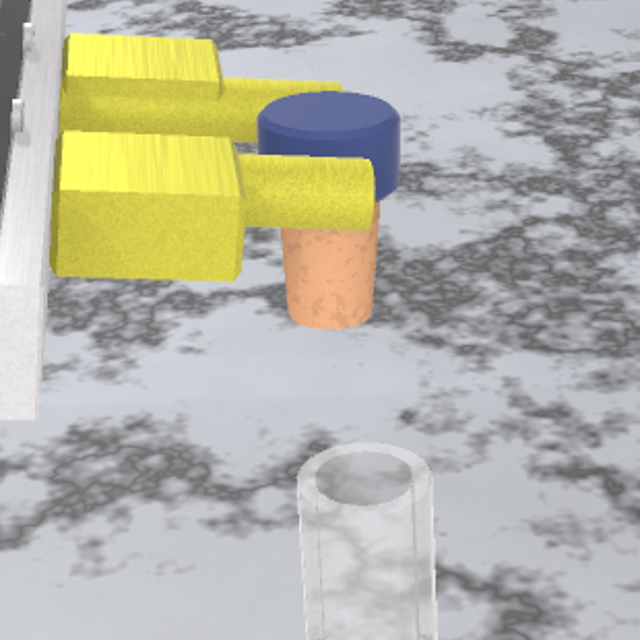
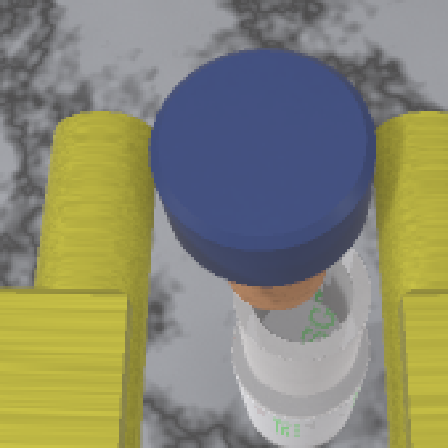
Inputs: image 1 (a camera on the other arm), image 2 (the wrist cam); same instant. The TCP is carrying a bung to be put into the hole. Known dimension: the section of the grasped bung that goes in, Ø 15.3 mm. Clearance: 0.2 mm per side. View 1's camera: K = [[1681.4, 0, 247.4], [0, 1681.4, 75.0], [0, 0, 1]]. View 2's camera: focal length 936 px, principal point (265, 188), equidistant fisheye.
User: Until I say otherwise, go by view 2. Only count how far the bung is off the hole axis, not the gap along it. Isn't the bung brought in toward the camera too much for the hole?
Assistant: Yes

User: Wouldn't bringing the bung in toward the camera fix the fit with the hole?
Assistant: No

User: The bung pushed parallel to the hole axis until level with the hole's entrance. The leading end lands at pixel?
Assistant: (279, 316)

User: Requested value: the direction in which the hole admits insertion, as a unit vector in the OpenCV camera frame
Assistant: [0.03, 0.38, 0.93]

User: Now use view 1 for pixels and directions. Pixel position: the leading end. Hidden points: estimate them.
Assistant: (329, 311)

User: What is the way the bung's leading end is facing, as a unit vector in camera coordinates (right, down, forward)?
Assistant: [0.02, 0.96, 0.29]

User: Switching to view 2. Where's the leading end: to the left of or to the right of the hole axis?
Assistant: left

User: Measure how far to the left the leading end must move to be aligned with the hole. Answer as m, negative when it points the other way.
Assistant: -0.0036

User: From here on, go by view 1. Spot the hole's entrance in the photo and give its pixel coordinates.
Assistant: (364, 477)

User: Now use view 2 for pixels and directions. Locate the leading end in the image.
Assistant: (275, 261)

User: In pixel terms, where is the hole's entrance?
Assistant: (302, 292)

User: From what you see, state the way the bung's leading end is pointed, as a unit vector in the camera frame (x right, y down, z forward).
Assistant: [0.05, 0.42, 0.91]

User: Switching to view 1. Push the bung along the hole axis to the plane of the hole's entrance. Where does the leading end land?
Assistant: (338, 468)

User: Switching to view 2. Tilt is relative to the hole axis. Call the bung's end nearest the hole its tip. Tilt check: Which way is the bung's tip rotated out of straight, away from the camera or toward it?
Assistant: The tip is rotated 3° toward the camera.

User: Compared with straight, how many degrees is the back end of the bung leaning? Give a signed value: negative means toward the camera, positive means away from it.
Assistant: +3°

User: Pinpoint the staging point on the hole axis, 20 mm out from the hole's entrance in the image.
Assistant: (303, 252)

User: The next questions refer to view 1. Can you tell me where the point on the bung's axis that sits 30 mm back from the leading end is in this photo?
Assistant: (328, 128)

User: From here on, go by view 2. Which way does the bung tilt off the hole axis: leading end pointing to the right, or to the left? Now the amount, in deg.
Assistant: right, 1 deg

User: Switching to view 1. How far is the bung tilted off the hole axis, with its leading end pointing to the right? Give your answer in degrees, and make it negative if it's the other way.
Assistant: -2

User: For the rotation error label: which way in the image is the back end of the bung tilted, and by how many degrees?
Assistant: Right, 2°

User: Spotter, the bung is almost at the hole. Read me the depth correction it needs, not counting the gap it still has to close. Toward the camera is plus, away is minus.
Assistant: +3.1 mm

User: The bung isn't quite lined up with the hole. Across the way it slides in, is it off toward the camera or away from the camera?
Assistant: away

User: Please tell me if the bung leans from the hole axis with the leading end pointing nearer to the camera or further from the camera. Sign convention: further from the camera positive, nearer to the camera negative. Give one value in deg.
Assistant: -1

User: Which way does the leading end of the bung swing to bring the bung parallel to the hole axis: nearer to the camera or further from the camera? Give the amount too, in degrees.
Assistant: further, 1 deg
